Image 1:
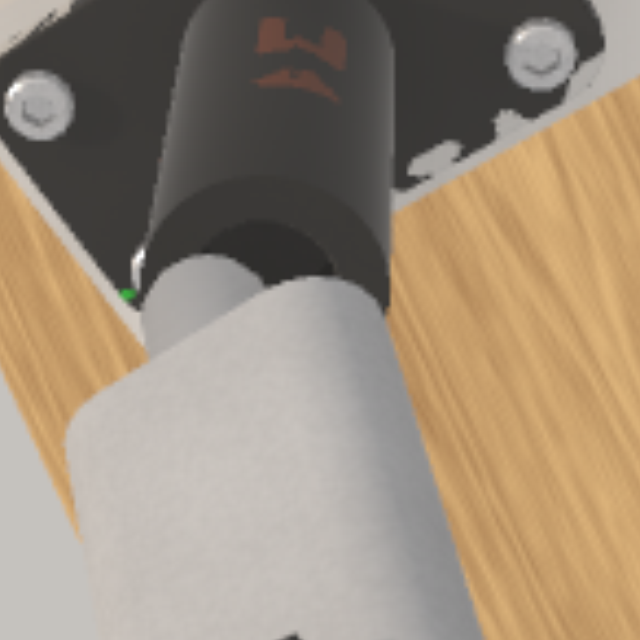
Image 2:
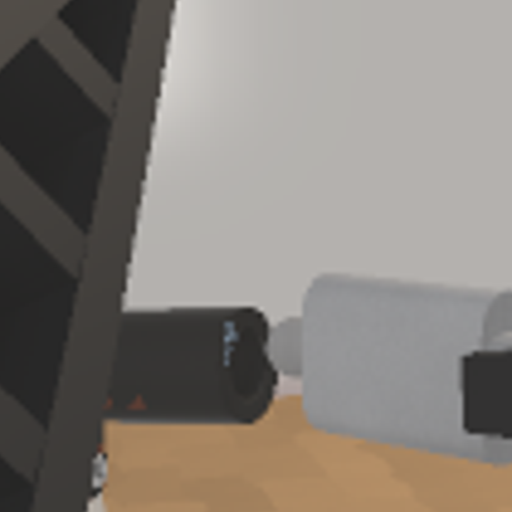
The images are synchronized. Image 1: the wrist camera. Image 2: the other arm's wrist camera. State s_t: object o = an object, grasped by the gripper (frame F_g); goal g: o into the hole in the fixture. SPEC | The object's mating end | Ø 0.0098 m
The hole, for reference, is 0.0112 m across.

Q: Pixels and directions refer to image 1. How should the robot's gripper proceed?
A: Tilt the object's rear end 14.0° to the left and 10.1° nearer to the camera, pivoting on its tip. Move the object 5 mm to the right and 1 mm further from the camera. Then slide it straight in.
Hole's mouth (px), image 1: (264, 290)
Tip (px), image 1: (201, 297)
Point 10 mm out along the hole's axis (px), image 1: (258, 357)
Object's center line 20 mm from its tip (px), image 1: (246, 484)
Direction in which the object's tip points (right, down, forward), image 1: [-0.17, -0.76, 0.63]
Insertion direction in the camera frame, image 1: [0.05, -0.63, 0.78]
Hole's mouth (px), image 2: (249, 365)
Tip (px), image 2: (284, 345)
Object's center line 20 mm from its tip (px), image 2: (372, 358)
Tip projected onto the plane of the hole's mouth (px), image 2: (260, 345)
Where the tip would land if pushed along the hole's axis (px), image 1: (206, 267)
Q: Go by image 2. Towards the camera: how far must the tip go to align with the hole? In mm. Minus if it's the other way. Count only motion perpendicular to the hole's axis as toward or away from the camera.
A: 4
